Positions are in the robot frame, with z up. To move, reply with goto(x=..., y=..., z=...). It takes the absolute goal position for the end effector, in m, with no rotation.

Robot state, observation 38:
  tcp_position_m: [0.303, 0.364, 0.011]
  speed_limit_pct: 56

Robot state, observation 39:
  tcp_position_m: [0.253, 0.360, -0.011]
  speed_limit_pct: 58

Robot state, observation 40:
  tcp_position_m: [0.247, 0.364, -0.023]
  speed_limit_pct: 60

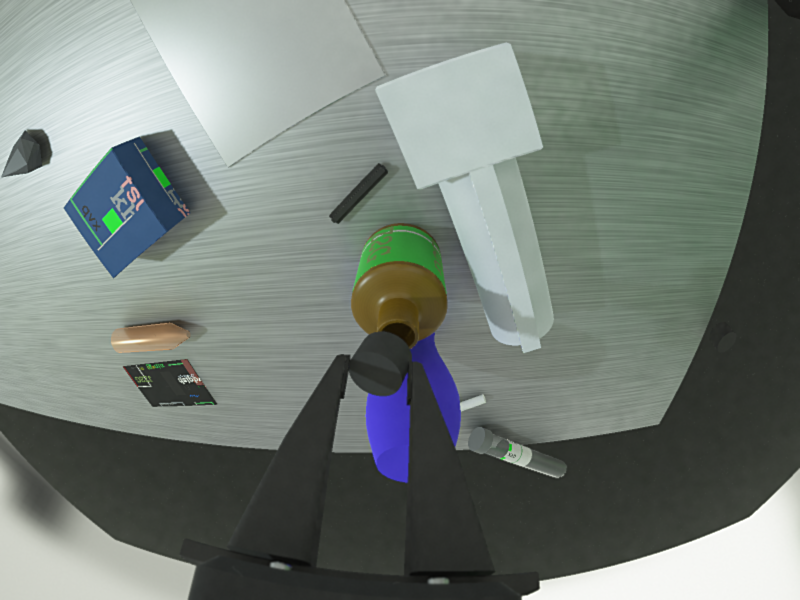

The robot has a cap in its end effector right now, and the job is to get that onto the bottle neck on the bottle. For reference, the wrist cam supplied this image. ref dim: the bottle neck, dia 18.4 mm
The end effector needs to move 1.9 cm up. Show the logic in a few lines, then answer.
Now at [0.247, 0.364, -0.023]
Move by [0.000, 0.000, 0.019]
x: 0.247 + 0.000 = 0.247
y: 0.364 + 0.000 = 0.364
z: -0.023 + 0.019 = -0.004
Answer: goto(x=0.247, y=0.364, z=-0.004)

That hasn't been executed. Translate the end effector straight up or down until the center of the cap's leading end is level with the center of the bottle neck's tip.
goto(x=0.247, y=0.364, z=-0.033)
